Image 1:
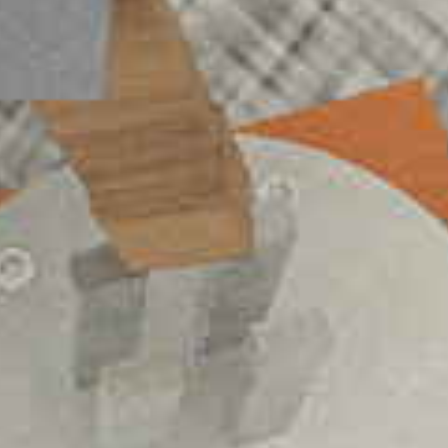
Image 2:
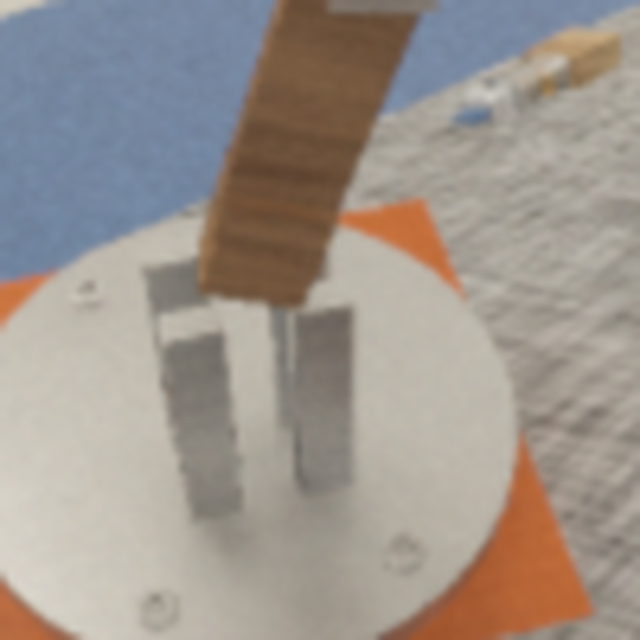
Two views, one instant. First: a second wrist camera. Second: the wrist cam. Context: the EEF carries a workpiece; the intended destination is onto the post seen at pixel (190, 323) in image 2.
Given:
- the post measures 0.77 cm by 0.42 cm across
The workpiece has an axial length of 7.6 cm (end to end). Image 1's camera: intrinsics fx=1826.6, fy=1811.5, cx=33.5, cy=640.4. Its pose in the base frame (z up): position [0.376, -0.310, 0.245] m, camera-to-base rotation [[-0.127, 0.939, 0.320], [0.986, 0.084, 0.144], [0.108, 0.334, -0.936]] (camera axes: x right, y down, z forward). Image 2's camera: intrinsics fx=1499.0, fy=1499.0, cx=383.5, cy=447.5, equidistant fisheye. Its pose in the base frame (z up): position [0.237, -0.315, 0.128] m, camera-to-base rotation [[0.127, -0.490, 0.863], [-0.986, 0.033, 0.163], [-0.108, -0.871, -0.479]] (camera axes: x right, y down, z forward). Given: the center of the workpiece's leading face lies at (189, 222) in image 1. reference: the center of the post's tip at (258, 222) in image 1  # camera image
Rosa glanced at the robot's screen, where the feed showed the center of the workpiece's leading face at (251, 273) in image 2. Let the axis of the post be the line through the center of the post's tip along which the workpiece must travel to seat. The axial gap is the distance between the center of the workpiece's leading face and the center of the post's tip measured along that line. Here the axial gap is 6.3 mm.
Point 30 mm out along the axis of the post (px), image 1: (294, 101)
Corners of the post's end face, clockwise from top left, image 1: (215, 213), (288, 193), (300, 231), (227, 252)
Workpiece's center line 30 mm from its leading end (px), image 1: (116, 87)
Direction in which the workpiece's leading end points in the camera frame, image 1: [0.28, 0.16, 0.95]
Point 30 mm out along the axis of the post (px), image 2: (167, 137)
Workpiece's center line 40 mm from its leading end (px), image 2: (341, 22)
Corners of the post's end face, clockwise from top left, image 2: (155, 316), (218, 303), (225, 329), (161, 343)
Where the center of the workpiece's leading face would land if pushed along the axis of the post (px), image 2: (253, 308)
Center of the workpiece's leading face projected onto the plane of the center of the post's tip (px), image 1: (185, 244)

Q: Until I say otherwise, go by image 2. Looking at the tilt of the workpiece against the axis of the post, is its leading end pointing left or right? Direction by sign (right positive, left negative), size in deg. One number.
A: -15

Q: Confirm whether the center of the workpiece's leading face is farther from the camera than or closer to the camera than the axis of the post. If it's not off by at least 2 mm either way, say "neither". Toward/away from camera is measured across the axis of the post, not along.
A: neither

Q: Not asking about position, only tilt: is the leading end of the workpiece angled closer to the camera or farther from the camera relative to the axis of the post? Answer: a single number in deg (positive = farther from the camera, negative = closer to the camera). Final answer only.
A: 5

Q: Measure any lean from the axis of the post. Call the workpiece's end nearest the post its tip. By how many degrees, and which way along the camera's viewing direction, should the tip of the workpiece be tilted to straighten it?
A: 5° toward the camera

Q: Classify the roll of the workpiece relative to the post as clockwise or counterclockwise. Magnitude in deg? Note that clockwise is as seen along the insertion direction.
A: Clockwise, 14°

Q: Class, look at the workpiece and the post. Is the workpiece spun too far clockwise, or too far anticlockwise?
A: clockwise

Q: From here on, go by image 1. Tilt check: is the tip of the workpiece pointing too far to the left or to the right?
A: right

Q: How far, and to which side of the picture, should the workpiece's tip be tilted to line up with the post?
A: 15° to the left
